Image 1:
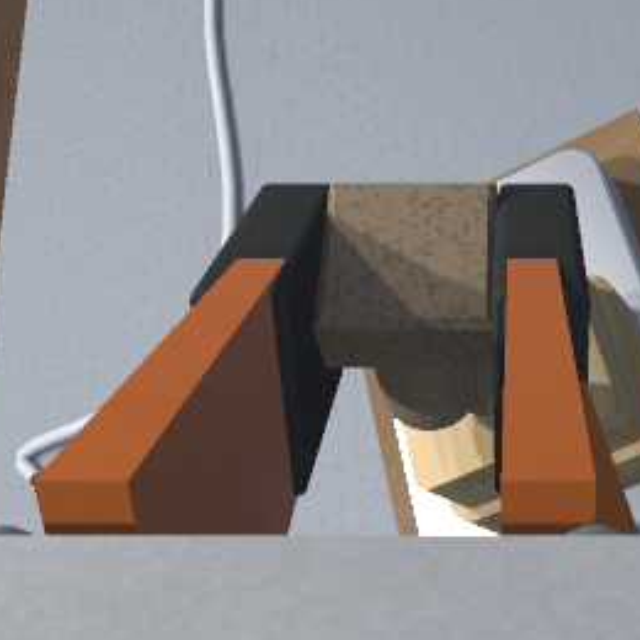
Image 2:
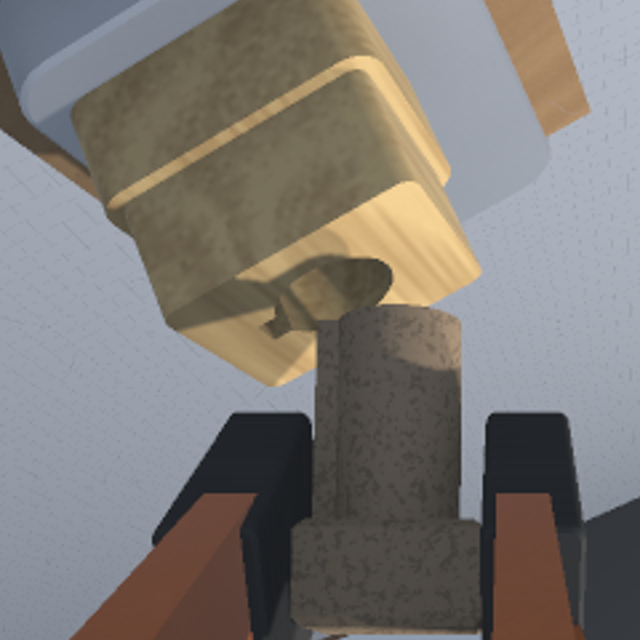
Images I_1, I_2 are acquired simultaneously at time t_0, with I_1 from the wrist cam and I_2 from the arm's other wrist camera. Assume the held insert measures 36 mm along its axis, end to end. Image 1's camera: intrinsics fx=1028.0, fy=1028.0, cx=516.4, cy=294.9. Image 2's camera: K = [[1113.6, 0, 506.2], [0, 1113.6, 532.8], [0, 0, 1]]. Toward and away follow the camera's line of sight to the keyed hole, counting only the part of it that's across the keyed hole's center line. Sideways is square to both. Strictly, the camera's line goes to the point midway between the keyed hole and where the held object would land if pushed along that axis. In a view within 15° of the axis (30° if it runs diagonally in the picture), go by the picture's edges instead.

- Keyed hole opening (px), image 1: [492, 366]
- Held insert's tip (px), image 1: [430, 384]
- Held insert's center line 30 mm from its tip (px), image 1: [412, 275]
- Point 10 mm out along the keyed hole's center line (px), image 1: [463, 346]
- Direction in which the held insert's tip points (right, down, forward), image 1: [0.00, 0.51, 0.86]
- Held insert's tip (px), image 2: [400, 324]
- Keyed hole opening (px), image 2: [334, 295]
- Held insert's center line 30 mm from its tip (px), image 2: [396, 579]
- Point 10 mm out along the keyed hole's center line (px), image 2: [364, 364]
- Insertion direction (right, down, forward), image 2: [-0.39, -0.89, 0.25]
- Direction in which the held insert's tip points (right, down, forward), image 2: [0.00, -0.99, 0.14]
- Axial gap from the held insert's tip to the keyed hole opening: 9.3 mm
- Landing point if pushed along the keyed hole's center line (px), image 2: [371, 259]
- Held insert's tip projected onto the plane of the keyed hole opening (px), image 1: [458, 402]
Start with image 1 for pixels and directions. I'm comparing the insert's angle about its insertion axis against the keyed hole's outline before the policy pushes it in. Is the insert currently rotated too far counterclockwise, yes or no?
No.
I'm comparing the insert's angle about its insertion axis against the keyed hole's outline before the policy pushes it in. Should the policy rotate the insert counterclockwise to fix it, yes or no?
Yes.
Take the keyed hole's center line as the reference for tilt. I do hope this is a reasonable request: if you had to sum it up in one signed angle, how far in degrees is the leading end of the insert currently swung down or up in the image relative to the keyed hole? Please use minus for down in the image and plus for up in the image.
-20°
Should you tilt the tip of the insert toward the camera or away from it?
toward
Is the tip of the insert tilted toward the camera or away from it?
away
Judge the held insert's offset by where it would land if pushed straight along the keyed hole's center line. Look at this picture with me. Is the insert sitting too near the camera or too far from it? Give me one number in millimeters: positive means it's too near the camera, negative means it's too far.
-1.4 mm
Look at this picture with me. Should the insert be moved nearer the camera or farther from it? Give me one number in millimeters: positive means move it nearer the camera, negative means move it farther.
+1.4 mm
